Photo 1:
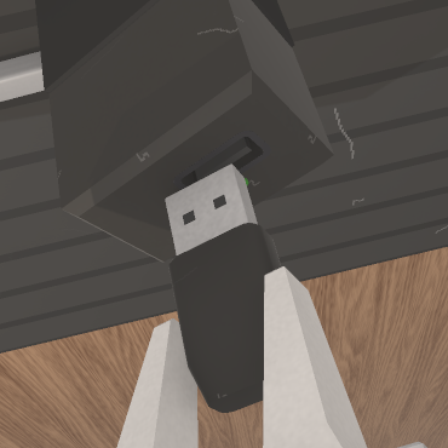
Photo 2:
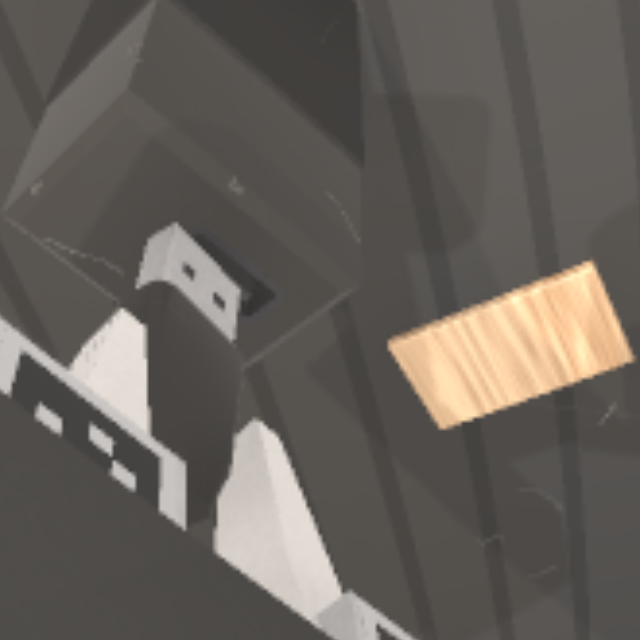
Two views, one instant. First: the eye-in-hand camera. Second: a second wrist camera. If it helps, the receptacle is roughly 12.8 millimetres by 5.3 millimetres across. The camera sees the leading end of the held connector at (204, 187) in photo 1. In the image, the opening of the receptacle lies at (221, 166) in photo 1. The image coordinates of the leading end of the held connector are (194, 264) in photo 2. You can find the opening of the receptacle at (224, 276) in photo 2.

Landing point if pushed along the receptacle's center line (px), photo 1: (202, 181)
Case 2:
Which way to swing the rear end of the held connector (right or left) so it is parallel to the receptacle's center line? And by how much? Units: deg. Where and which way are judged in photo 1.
0°
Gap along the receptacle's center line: 1 mm
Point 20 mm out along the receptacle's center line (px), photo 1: (251, 275)
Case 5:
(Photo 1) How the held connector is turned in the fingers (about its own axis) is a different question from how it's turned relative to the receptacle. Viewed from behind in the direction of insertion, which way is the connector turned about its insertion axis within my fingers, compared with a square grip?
Clockwise
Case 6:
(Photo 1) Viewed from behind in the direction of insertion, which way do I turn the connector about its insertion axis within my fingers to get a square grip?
Anticlockwise
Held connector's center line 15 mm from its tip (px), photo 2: (178, 350)
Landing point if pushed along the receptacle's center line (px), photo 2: (195, 258)
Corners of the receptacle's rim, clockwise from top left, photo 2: (169, 256), (199, 231), (278, 295), (247, 318)
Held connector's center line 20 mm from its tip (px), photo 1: (231, 298)
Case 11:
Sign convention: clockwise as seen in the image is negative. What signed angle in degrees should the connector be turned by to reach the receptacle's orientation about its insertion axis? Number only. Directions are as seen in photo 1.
8
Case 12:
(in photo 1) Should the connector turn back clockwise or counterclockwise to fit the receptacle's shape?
counterclockwise
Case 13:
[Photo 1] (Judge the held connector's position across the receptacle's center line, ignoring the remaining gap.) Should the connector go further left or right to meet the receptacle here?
right
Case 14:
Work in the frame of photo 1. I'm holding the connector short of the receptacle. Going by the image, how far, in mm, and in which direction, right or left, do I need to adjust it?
3 mm, right
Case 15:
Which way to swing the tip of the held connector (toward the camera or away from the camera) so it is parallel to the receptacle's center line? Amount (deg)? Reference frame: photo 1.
0°
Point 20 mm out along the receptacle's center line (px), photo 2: (206, 394)
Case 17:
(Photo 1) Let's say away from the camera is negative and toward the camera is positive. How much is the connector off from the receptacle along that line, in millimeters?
-2 mm
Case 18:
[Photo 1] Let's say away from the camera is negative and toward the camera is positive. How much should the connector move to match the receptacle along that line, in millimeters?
+2 mm
